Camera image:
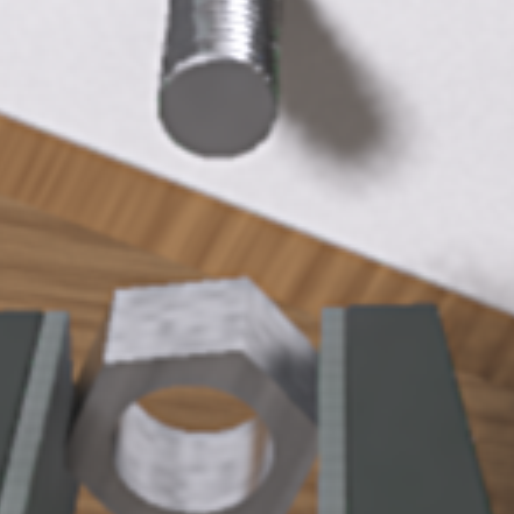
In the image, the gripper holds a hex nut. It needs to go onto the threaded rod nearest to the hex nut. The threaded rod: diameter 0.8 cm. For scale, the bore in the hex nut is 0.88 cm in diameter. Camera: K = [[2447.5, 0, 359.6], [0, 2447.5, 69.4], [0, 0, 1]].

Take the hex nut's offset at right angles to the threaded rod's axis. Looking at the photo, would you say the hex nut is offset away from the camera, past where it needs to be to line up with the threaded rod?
Yes

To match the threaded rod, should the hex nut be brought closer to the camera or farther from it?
Closer

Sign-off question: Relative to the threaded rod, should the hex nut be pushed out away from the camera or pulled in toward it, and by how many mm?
In toward the camera, 4.9 mm
